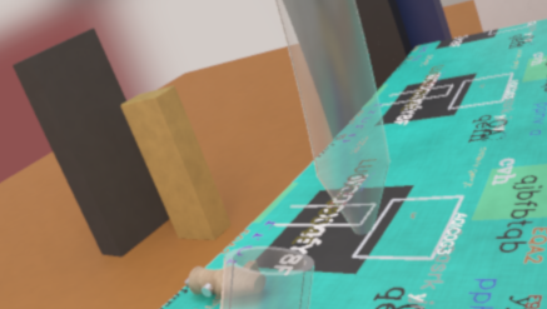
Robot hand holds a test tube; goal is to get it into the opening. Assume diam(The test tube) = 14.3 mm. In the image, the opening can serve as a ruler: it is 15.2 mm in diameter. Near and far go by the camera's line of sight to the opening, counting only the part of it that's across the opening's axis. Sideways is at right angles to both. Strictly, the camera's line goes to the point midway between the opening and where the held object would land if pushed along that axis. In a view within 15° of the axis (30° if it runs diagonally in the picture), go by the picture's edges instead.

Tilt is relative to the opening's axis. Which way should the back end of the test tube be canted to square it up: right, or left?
It should be canted right.
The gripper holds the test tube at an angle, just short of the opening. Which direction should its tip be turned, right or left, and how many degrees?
Left, 15 degrees
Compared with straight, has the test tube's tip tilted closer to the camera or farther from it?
Farther from the camera.
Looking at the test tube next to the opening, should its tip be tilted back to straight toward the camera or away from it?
Its tip should be tilted back toward the camera.
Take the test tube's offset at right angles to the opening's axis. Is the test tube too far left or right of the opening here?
right
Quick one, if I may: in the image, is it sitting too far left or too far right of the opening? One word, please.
right
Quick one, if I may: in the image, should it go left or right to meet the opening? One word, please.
left
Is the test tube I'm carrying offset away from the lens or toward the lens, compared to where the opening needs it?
It's offset toward the lens.
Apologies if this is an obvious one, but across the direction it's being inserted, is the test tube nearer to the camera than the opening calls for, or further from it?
nearer
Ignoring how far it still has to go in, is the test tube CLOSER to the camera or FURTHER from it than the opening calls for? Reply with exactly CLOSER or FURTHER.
CLOSER
